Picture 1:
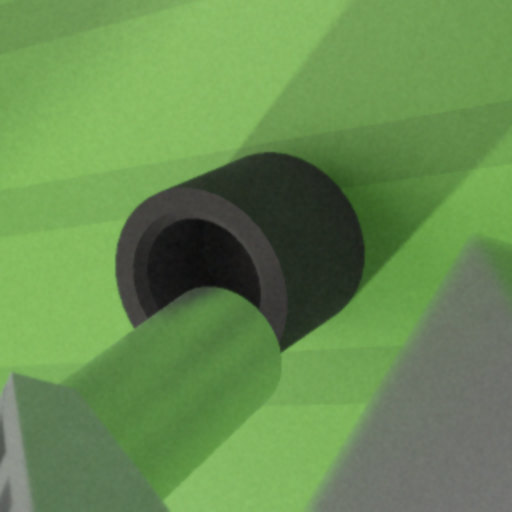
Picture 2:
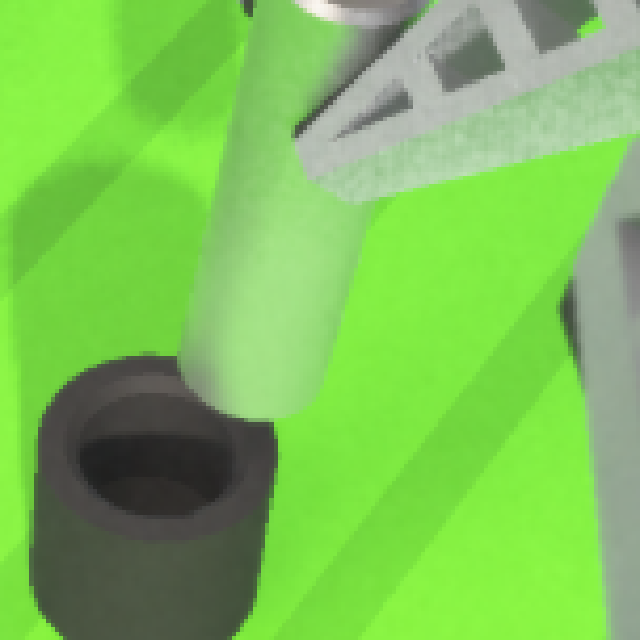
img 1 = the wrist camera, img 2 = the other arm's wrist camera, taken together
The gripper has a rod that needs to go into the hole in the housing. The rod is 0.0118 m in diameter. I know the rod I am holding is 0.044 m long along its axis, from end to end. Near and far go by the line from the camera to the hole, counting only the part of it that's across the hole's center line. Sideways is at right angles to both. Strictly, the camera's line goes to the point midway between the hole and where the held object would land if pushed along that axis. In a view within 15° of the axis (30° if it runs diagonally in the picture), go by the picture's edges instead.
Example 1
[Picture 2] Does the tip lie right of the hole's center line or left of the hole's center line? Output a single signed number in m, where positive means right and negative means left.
0.007
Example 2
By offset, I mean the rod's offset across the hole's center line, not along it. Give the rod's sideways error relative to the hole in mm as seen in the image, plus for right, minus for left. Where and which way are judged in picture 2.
+7 mm
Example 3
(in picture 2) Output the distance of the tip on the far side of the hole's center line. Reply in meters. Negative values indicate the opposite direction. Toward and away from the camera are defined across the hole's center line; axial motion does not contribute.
0.003
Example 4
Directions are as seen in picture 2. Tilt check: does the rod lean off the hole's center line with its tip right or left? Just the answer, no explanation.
left
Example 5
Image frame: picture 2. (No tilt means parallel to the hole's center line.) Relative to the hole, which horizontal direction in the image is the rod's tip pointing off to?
Left
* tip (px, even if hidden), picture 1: [224, 346]
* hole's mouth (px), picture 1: [196, 284]
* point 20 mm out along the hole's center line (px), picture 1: [77, 349]
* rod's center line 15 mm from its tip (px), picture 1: [141, 415]
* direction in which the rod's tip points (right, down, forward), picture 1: [0.59, -0.17, 0.79]
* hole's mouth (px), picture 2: [158, 445]
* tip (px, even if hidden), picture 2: [250, 368]
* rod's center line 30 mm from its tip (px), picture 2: [318, 100]
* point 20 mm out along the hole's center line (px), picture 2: [176, 279]
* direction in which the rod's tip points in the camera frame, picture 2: [-0.14, 0.63, 0.77]
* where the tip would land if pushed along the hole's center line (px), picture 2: [242, 423]
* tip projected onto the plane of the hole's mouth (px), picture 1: [260, 323]
